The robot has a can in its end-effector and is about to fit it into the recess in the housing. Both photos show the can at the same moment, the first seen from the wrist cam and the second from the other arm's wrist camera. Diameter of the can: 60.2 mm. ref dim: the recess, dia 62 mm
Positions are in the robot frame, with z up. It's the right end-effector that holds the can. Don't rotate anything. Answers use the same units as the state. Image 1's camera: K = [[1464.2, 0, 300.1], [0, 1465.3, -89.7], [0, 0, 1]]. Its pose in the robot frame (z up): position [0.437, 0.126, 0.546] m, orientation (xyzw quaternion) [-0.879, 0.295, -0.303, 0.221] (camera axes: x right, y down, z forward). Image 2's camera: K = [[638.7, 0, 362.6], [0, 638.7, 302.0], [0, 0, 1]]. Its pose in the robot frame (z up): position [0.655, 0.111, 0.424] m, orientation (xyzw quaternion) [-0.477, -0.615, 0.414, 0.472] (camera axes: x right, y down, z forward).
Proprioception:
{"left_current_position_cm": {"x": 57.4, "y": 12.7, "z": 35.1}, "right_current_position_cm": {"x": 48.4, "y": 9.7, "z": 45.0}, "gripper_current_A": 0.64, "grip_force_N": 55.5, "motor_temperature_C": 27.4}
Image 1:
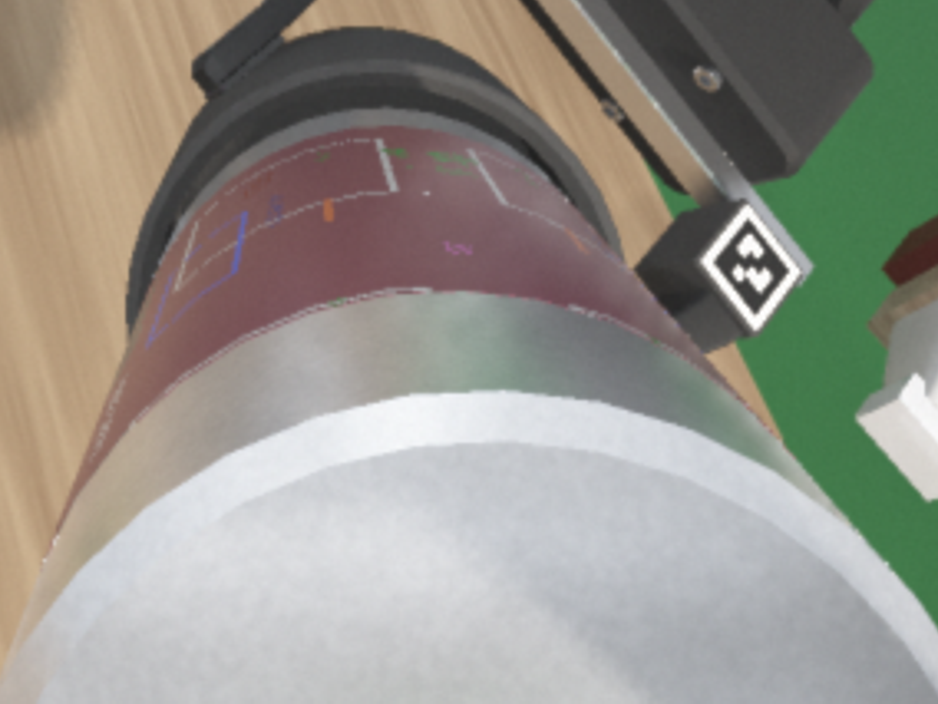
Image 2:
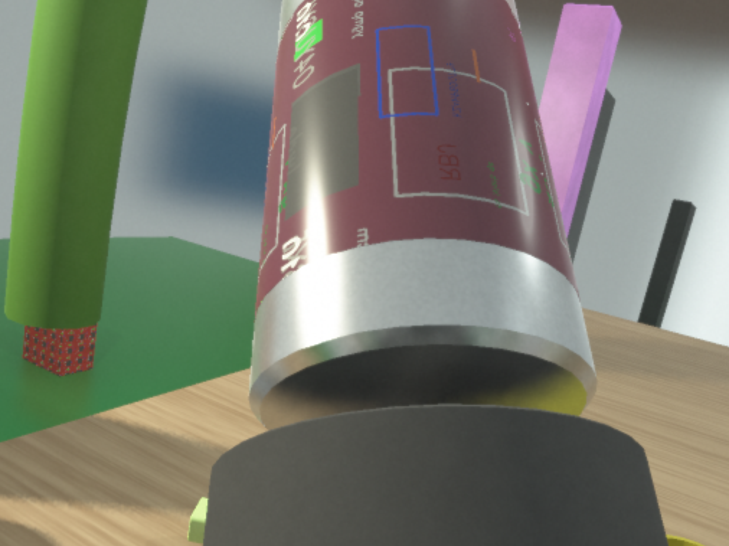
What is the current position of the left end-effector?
{"x": 57.4, "y": 12.7, "z": 35.1}
